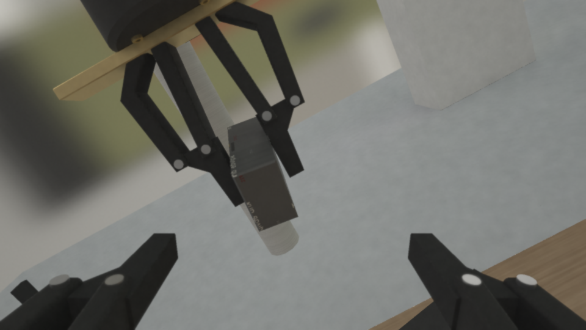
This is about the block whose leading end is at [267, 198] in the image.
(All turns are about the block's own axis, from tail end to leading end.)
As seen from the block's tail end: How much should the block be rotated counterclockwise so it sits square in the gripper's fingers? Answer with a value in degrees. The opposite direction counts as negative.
-9
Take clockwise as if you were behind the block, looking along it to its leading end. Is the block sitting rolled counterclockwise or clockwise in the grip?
counterclockwise
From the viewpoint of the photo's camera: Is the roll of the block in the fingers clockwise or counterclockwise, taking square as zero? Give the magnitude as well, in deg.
9 degrees clockwise
